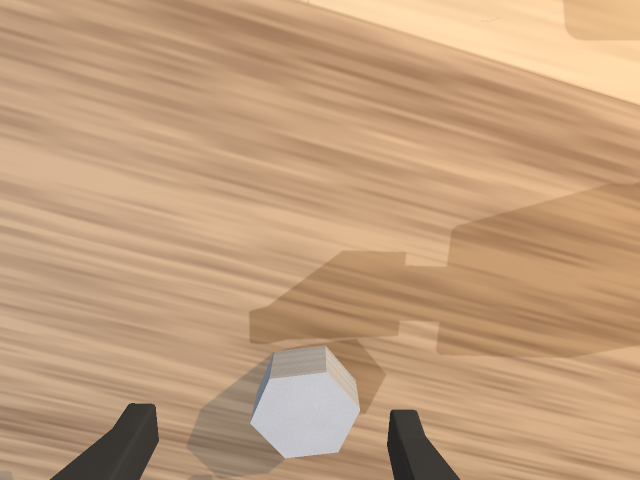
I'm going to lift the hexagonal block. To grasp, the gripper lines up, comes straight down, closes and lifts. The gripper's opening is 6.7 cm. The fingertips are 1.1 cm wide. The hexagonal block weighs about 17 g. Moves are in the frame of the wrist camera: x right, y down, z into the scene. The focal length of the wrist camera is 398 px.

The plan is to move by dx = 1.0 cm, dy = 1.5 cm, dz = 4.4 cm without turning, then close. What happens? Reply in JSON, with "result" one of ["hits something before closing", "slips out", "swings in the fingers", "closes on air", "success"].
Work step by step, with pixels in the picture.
Open fingertips: (227, 408) and (394, 412)
Their height above the table: 0.4 cm
Way in: clear.
The fingers overlap it by 1.4 cm from their tips.
Width at the pads: 3.7 cm
Once gripped, the pads press on it about 10° from head-on.
Weight: about 17 g
Center of mass: (305, 400), 0.8 cm horizontally from the middle of where it's gripped
The pads can hold that.
Answer: {"result": "success"}
